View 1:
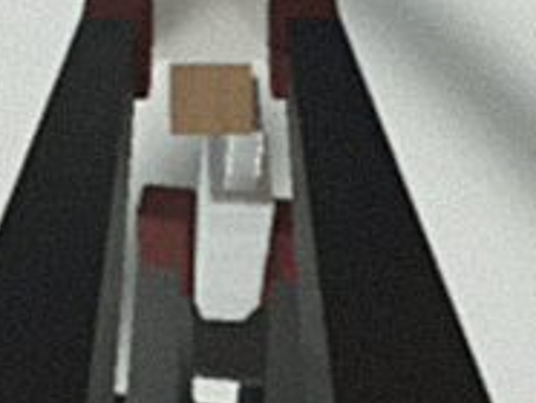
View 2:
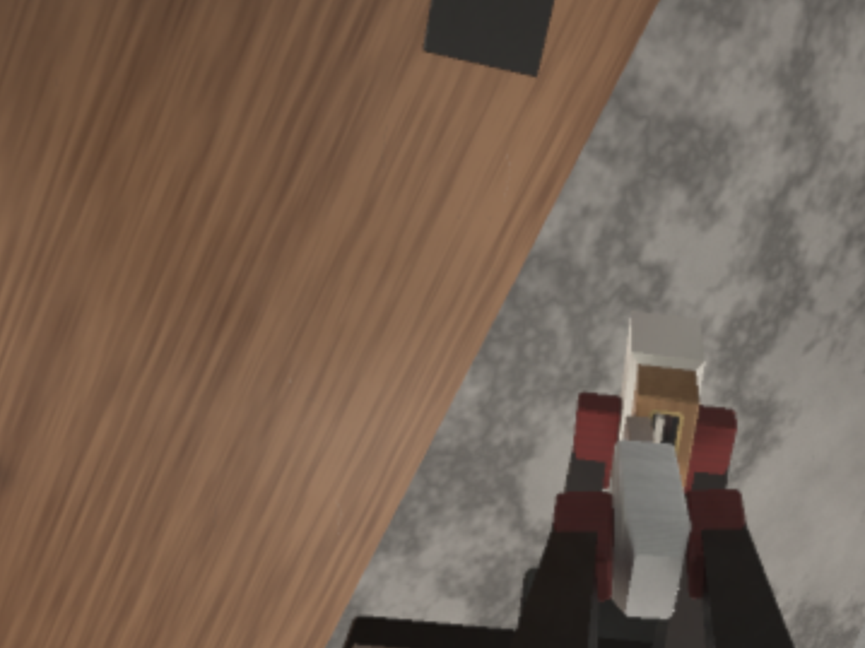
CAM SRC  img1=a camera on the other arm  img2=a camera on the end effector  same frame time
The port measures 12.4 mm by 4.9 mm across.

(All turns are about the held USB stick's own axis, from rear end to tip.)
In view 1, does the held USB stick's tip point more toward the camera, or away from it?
Toward
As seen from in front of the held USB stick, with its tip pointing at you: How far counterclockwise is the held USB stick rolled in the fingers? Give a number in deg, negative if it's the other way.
9
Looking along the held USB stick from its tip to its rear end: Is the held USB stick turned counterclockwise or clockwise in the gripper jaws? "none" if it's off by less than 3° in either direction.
Counterclockwise
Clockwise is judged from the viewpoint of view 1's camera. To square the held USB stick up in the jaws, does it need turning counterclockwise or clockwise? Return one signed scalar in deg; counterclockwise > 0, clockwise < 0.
-9
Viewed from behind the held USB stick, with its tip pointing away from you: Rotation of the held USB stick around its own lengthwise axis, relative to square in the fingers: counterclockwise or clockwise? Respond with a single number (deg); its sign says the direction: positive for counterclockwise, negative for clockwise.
-9
